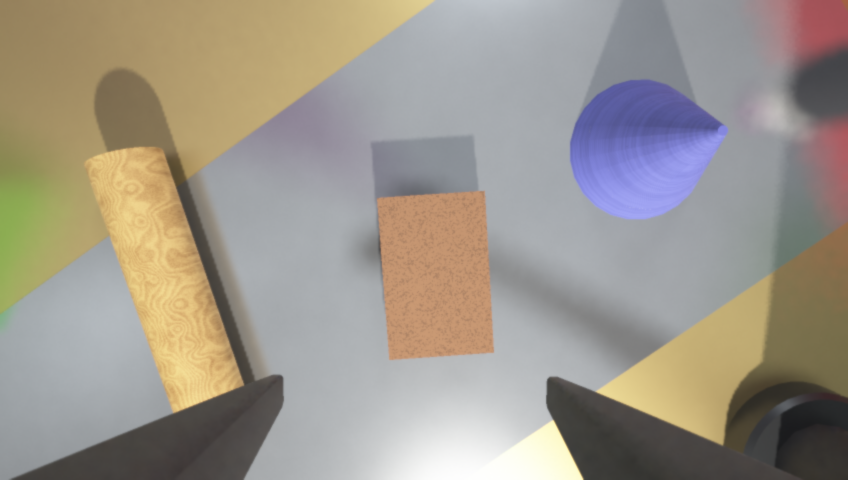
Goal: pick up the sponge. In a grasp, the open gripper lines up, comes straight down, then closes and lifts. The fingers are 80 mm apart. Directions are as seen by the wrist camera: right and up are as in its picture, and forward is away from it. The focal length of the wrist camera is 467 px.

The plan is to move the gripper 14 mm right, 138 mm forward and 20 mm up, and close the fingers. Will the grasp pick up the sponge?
Yes
